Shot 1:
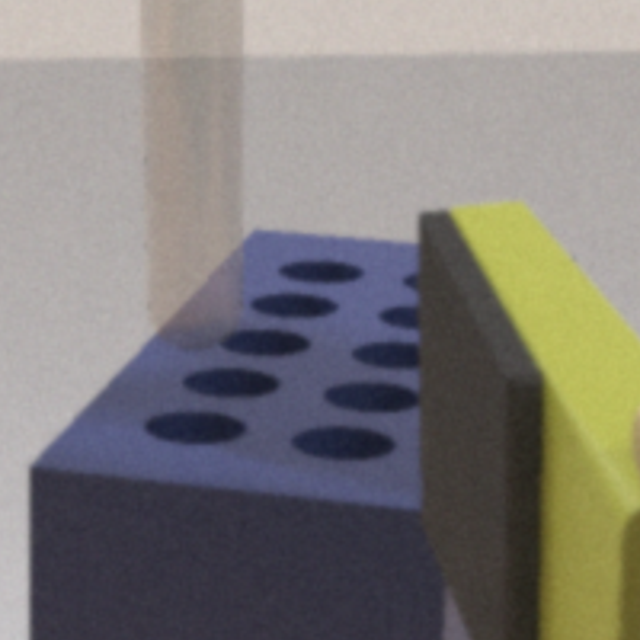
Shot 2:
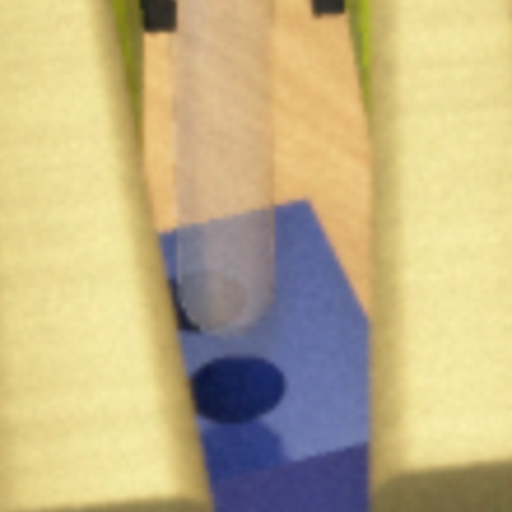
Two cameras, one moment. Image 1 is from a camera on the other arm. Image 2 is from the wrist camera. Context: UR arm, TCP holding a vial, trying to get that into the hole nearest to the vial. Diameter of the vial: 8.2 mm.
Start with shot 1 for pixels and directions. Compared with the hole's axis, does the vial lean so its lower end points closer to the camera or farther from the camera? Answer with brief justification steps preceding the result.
Lower end at (195, 347)
20 mm back along its center line: (192, 112)
If it were straight, that would be at (201, 108)
The difference has a component of 3.2 px closer to the camera
At about 2.66 px/mm, that's 3.2 / 2.66 = 1.2 mm
Its tail end leans asin(1.2 / 20) = 3° that way, so its lower end points farther from the camera
Answer: farther
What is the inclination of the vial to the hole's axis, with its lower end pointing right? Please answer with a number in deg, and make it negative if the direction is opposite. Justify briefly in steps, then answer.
Lower end at (195, 347)
20 mm back along its center line: (192, 112)
If it were straight, that would be at (201, 108)
The difference has a component of 8.1 px left
At about 12.41 px/mm, that's 8.1 / 12.41 = 0.7 mm
Its tail end leans asin(0.7 / 20) = 2° that way, so its lower end points right
Answer: 2
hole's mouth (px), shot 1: (195, 427)
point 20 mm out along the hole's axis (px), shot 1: (201, 195)
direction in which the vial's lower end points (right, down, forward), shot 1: [0.02, 0.88, 0.47]
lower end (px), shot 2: (227, 325)
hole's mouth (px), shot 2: (234, 388)
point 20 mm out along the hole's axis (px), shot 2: (213, 199)
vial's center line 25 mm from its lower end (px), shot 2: (222, 75)
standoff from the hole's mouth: 7.1 mm
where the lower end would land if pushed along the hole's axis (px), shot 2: (235, 390)
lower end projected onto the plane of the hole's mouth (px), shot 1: (193, 427)
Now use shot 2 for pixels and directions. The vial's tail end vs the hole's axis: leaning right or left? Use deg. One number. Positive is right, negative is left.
4
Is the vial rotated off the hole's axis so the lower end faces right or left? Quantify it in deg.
left, 4 degrees
